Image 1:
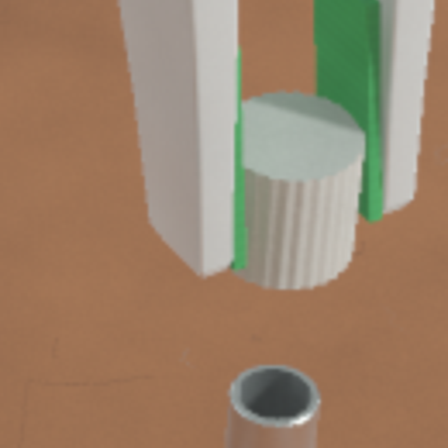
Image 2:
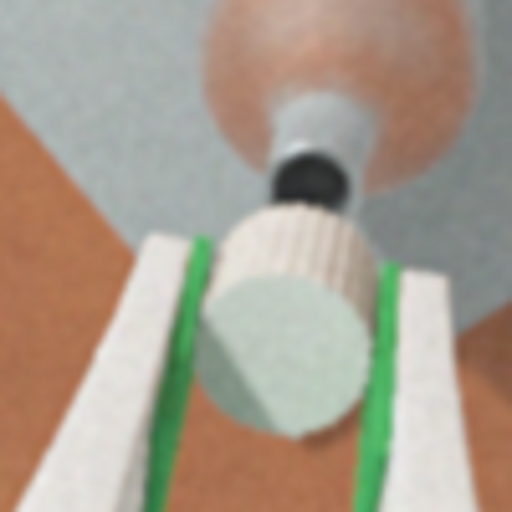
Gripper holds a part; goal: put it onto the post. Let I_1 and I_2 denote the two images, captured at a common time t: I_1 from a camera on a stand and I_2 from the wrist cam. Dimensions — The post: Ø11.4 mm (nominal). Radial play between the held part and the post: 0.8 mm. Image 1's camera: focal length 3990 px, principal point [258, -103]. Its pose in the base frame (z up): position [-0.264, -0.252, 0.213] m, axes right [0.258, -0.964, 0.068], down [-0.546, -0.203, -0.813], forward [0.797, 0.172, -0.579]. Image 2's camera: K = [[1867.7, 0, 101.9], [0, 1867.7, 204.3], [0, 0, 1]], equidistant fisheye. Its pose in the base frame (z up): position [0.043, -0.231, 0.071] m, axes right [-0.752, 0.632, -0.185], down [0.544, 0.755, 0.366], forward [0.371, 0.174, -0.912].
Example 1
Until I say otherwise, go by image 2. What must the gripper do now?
Move the part 1 mm left. Then guide it straight on.
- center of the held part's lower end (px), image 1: [282, 243]
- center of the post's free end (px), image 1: [275, 394]
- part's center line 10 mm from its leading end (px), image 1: [288, 180]
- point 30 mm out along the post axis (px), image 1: [292, 211]
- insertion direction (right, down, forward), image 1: [-0.07, 0.81, 0.58]
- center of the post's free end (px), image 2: [311, 192]
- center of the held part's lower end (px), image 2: [297, 283]
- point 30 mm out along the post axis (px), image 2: [286, 299]
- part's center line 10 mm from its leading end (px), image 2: [287, 324]
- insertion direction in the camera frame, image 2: [0.19, -0.37, 0.91]
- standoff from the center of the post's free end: 25 mm
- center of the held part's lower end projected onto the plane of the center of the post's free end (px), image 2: [316, 196]
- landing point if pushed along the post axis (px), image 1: [268, 393]
